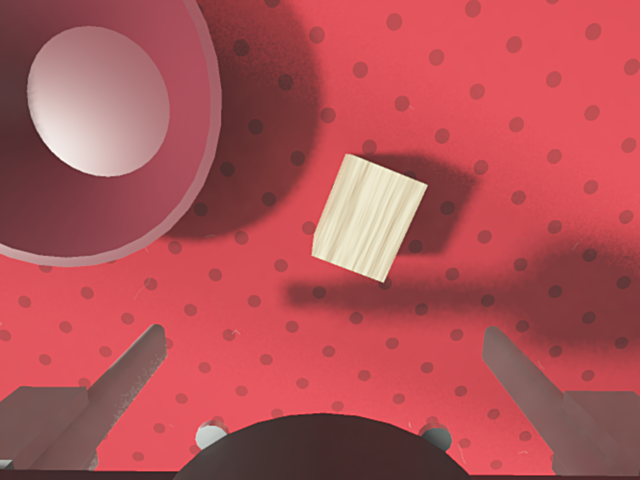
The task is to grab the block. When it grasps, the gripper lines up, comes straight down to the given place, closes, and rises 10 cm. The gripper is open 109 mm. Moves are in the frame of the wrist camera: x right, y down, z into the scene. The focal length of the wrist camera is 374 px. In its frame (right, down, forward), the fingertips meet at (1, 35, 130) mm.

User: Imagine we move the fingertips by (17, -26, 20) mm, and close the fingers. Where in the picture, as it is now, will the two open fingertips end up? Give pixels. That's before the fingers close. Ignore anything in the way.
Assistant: (230, 261) and (502, 262)

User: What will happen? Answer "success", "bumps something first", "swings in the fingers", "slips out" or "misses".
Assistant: slips out
